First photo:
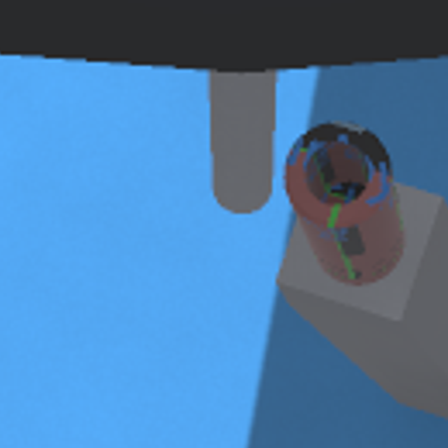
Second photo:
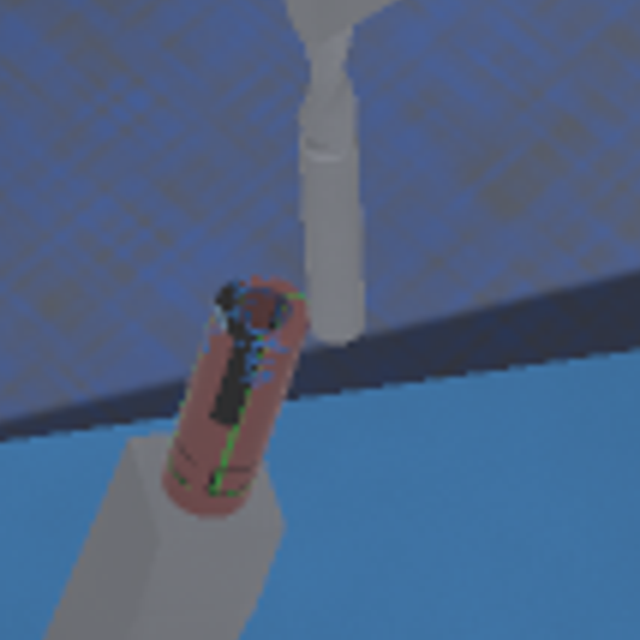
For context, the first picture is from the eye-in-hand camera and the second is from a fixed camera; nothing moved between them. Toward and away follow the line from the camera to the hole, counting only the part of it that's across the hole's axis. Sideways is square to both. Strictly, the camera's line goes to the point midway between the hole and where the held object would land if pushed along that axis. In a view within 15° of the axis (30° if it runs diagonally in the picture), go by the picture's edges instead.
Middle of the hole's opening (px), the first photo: [337, 173]
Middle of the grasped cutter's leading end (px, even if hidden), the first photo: [242, 188]
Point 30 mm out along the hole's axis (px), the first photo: [302, 66]
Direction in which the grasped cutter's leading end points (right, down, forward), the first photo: [0.00, 0.28, 0.96]
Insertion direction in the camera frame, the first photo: [0.12, 0.07, 0.99]
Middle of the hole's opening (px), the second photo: [263, 308]
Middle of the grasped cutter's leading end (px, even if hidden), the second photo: [337, 326]
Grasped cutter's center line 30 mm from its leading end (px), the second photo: [326, 99]
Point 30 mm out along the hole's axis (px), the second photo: [337, 81]
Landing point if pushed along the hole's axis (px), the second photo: [326, 356]
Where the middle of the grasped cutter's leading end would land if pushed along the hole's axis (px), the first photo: [249, 200]
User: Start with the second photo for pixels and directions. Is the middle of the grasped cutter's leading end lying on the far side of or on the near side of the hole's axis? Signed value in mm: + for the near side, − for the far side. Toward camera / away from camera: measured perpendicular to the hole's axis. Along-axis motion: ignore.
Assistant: 3
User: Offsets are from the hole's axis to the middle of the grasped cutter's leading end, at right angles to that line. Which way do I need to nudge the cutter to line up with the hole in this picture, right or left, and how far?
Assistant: Left, 7 mm
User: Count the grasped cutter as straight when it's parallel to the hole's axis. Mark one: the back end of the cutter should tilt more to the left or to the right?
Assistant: right
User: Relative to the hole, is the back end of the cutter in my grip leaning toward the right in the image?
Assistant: No
